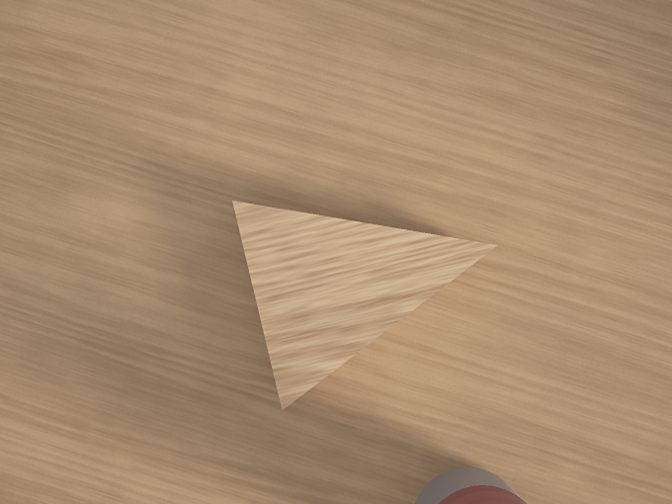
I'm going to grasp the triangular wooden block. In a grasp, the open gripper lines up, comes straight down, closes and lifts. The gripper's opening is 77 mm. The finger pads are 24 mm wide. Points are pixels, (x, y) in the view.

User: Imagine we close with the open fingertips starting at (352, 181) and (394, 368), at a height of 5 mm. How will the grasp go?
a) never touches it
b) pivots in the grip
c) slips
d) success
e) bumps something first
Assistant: d
